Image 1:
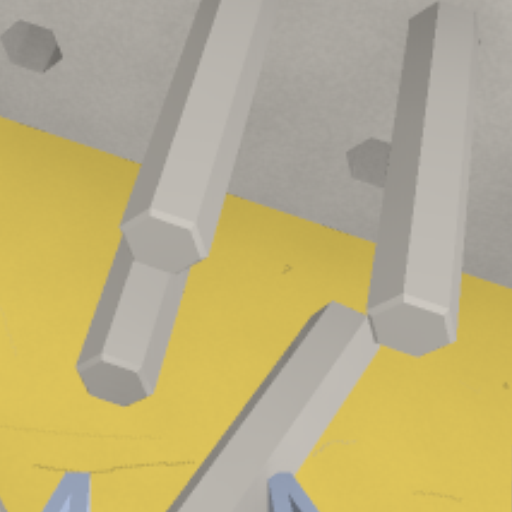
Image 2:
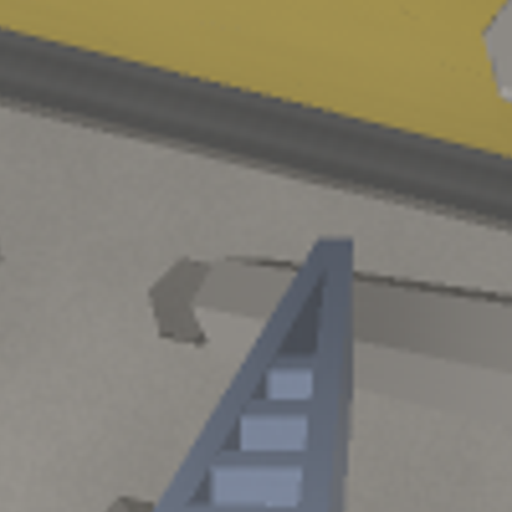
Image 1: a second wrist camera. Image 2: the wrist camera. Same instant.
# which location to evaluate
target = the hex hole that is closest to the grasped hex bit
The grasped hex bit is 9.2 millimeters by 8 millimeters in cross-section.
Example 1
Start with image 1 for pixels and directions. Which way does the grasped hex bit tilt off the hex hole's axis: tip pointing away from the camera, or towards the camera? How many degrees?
4° away
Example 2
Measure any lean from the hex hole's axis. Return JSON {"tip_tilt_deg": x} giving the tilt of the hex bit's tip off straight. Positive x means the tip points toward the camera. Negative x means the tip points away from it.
{"tip_tilt_deg": -4}
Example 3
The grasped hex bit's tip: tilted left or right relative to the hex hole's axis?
right
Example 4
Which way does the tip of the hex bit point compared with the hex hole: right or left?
Right
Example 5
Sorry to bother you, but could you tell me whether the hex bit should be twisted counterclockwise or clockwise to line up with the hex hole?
Clockwise
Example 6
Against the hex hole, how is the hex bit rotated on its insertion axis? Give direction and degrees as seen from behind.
Anticlockwise 13°
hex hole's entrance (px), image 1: (377, 163)
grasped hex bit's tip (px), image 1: (347, 328)
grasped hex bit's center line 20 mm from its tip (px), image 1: (270, 437)
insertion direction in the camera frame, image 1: [0.24, -0.66, 0.71]
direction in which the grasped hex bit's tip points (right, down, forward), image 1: [0.54, -0.53, 0.65]
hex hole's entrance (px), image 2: (191, 301)
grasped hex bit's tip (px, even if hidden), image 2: (234, 303)
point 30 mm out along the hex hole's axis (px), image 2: (229, 312)
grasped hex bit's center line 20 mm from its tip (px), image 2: (345, 325)
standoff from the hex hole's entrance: 30 mm
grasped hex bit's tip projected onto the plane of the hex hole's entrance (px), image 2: (196, 294)
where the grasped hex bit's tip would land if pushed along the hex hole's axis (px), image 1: (373, 166)
